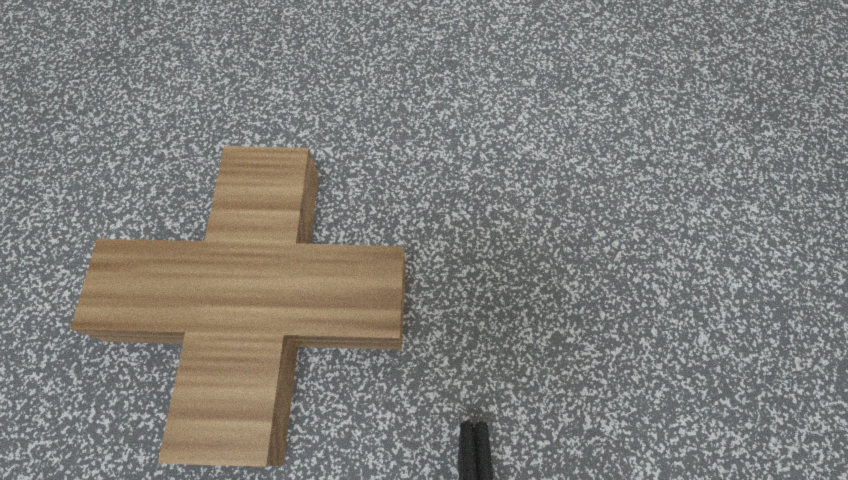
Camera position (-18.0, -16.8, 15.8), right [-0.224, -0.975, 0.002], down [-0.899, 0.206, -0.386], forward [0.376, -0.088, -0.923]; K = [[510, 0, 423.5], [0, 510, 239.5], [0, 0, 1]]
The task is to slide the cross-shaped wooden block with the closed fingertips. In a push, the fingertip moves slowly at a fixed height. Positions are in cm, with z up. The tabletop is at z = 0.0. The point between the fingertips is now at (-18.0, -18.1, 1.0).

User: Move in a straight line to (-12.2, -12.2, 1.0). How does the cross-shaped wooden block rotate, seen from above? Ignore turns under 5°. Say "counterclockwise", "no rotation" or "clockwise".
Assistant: no rotation
